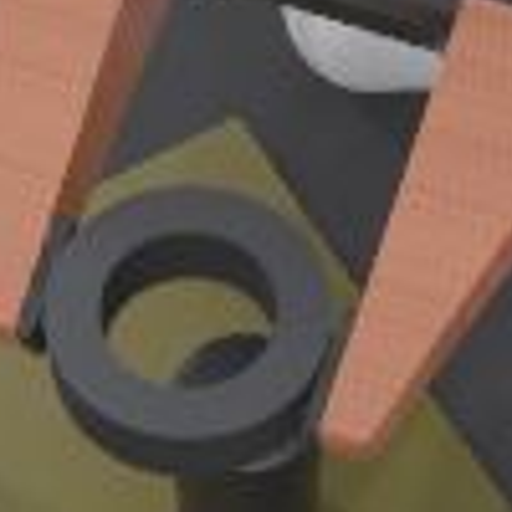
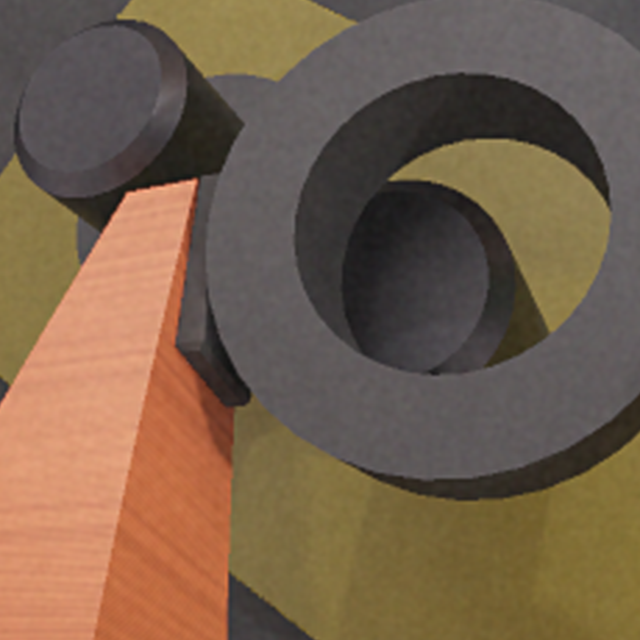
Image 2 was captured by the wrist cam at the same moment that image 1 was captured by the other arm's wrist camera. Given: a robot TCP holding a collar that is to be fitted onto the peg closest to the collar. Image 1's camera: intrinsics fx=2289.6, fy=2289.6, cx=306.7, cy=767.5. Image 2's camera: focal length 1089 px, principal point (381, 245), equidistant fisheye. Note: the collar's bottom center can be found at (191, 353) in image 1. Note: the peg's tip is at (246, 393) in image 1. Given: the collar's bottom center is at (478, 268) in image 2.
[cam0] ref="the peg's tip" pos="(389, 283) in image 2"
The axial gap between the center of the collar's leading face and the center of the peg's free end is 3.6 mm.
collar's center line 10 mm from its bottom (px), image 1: (189, 314)
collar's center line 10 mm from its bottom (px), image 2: (452, 223)
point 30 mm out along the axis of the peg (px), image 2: (259, 129)
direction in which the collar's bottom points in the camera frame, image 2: [0.27, 0.35, 0.90]
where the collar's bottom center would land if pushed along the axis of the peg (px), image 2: (486, 282)
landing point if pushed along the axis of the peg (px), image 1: (191, 367)
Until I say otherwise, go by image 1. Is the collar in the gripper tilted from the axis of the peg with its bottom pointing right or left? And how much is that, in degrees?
0 degrees
